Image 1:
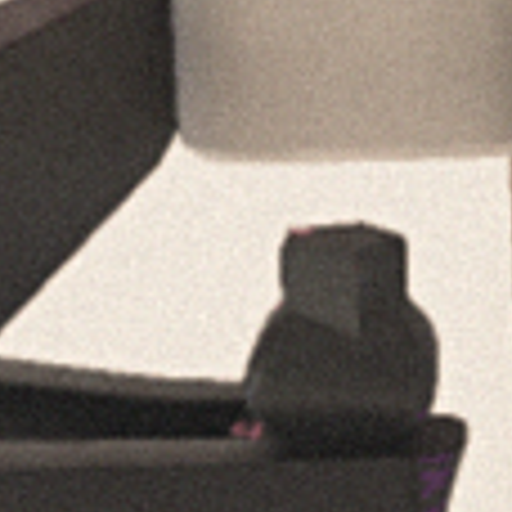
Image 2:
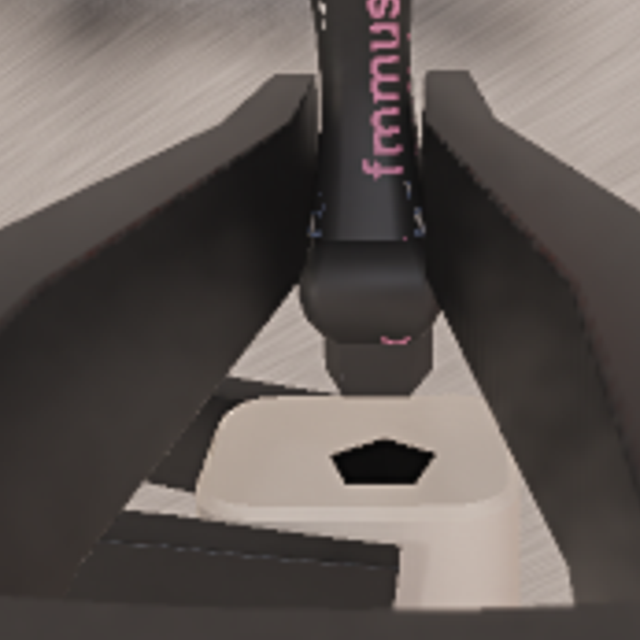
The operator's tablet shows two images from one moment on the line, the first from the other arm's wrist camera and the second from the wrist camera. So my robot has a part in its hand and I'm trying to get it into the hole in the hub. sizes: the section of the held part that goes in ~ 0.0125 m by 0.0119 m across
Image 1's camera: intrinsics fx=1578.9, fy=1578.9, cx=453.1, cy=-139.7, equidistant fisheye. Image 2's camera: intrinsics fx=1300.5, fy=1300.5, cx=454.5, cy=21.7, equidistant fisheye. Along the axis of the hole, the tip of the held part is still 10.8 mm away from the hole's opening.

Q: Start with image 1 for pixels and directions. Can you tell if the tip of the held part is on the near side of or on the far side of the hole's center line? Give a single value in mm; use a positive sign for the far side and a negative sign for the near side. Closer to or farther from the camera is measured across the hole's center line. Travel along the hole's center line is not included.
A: 0.0
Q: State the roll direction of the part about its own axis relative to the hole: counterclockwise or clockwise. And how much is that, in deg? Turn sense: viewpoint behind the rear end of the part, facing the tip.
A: 0°
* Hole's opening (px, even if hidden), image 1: (332, 122)
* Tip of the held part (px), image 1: (337, 235)
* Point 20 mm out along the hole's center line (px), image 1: (342, 327)
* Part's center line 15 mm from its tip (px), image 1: (345, 384)
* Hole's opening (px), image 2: (382, 462)
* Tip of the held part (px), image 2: (378, 379)
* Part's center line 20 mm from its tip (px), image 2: (371, 212)
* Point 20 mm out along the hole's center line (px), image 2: (375, 304)
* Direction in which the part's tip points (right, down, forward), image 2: [0.02, 0.99, 0.14]
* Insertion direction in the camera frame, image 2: [0.02, 0.99, 0.14]
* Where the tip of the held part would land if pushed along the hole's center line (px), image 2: (382, 462)
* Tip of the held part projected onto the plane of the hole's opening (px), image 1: (332, 122)
